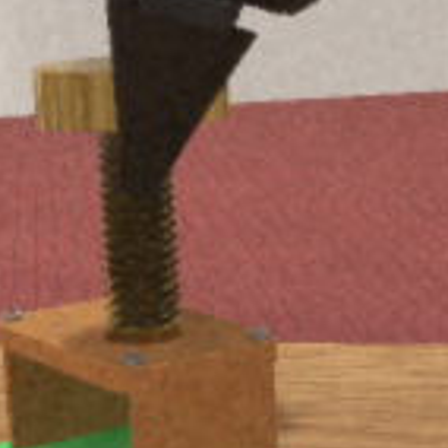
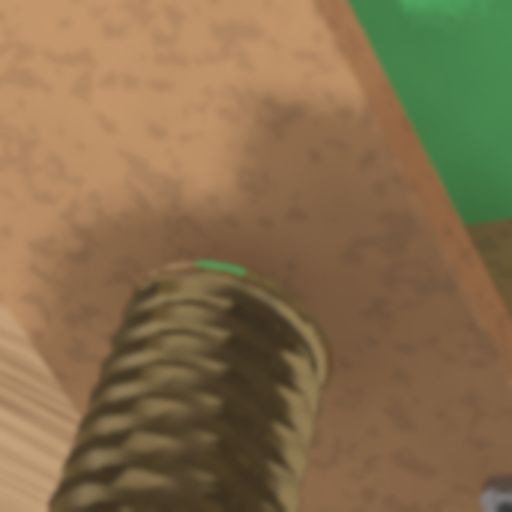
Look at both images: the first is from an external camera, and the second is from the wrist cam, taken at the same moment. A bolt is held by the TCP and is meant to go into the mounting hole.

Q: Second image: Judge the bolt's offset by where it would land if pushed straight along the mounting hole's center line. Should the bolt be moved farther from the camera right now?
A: Yes

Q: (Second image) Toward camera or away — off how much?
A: 2.5 mm toward the camera.

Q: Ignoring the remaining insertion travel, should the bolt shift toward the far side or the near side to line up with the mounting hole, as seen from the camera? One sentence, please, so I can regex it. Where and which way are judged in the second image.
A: It should shift toward the far side.
